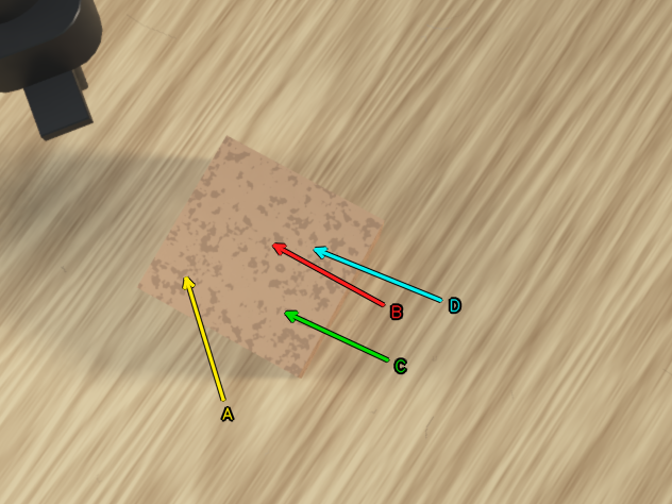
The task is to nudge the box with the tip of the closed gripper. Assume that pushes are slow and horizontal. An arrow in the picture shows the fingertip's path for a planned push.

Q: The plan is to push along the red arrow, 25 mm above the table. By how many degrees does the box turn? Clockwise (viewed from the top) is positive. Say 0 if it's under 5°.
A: -23
